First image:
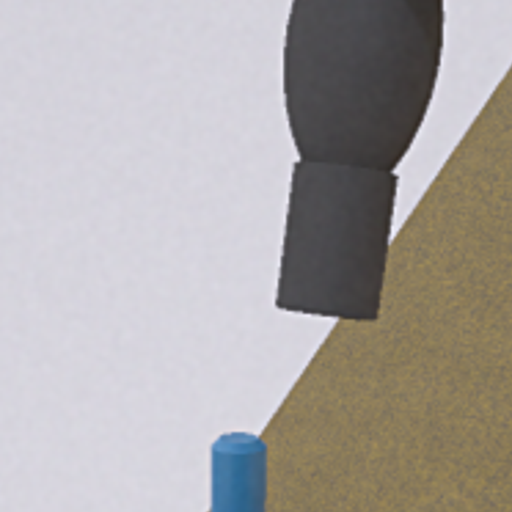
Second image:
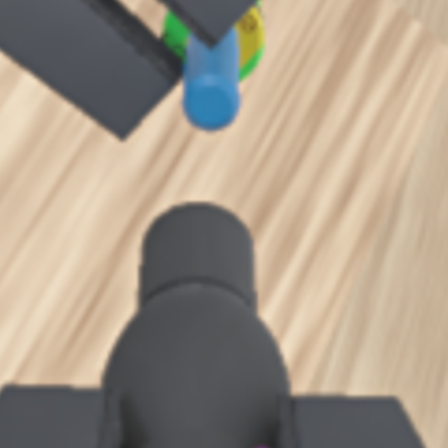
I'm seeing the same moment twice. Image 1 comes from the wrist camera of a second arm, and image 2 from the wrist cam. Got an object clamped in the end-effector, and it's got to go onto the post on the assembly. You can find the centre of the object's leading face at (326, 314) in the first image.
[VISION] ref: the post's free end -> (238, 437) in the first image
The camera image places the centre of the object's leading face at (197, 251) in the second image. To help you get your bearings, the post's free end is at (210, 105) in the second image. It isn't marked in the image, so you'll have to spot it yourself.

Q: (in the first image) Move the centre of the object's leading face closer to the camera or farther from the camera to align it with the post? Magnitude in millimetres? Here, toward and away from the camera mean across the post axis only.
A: 7.4 mm closer
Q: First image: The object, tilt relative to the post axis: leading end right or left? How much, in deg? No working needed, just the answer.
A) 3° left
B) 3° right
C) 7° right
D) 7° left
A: D
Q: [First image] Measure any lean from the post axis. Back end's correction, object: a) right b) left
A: b
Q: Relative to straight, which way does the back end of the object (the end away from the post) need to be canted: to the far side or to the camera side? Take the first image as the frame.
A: Camera side
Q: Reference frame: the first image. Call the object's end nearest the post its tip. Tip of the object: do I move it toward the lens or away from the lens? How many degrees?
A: Away from the lens, 8°
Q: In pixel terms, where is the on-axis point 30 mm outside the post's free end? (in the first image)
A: (240, 134)
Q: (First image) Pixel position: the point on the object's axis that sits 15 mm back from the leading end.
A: (346, 169)
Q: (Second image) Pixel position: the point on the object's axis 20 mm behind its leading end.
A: (196, 360)
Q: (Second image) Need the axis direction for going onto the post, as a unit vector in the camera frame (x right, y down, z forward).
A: [0.02, -0.35, 0.94]
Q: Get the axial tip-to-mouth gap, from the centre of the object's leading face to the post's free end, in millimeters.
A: 11.6
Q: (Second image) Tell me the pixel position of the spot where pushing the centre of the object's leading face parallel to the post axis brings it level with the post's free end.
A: (199, 216)
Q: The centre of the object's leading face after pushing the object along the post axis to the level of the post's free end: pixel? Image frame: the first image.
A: (323, 420)
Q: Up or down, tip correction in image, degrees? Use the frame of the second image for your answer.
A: Down 10°
